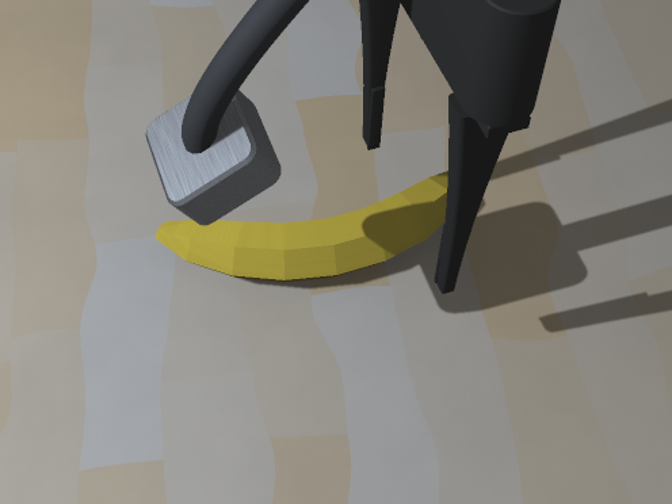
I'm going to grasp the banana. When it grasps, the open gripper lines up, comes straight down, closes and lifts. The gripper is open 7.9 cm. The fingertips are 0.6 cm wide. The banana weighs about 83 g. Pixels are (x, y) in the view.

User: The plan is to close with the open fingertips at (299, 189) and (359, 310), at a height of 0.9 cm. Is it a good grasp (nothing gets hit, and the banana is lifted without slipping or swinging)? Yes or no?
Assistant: Yes
